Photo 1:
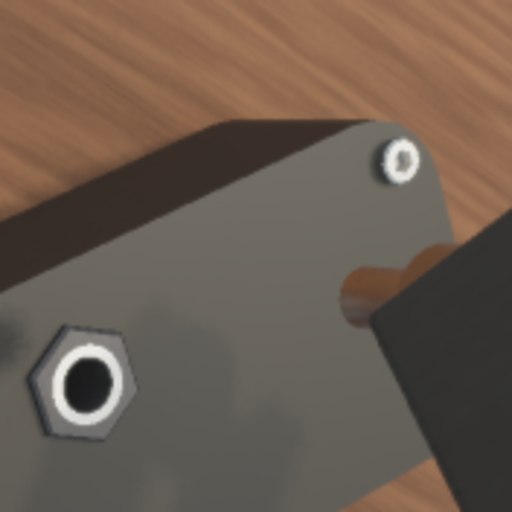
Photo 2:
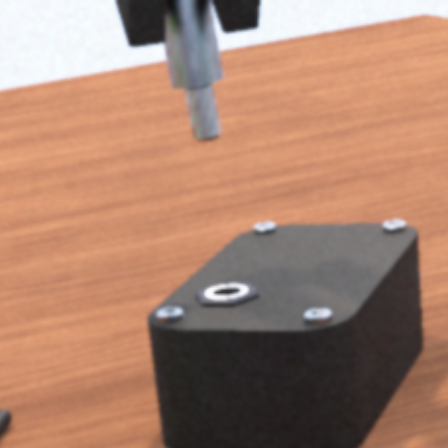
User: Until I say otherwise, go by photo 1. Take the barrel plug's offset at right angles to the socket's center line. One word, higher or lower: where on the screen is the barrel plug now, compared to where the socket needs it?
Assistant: higher
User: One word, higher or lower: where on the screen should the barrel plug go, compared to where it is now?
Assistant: lower
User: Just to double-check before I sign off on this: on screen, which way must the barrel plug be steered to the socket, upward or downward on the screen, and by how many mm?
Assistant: Downward, 13.2 mm
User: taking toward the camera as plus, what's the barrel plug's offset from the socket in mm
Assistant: -8.7 mm
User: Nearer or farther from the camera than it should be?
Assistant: farther
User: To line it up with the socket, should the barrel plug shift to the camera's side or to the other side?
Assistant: the camera's side
